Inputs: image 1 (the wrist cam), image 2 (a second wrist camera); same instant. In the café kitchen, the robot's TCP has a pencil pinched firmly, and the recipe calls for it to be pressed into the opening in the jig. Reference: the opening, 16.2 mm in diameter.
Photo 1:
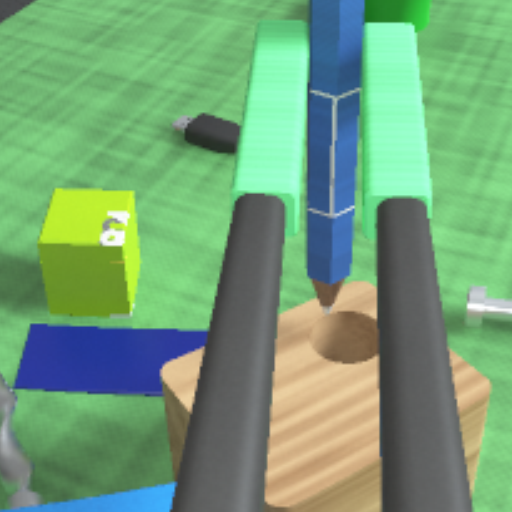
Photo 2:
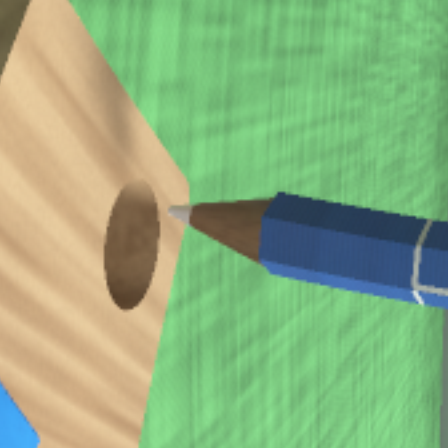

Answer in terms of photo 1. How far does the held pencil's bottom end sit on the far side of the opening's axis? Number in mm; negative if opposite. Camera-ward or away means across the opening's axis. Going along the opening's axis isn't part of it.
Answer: 1.9
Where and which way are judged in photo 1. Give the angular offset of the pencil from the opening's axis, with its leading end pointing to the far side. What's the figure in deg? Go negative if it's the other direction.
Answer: 6
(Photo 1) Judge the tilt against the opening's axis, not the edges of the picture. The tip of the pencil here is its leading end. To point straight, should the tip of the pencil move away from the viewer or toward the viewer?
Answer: toward
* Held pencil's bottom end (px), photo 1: (326, 313)
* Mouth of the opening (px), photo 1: (347, 336)
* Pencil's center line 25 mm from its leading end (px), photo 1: (329, 226)
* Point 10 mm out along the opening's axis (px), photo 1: (349, 301)
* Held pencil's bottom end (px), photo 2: (170, 209)
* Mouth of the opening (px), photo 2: (133, 244)
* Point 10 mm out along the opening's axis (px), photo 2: (208, 257)
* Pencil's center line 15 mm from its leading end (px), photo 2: (283, 234)
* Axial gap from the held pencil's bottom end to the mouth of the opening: 4.7 mm
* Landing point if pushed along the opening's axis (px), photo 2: (134, 204)
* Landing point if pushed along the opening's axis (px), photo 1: (326, 329)
